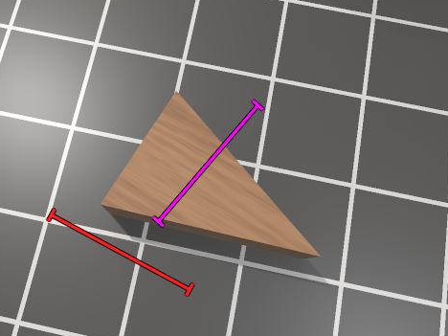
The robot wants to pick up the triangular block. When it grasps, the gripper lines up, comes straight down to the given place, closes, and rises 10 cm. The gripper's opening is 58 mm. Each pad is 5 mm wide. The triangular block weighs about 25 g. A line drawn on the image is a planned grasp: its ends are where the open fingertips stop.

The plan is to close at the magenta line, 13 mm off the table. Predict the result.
A finger hits the triangular block on the way in.
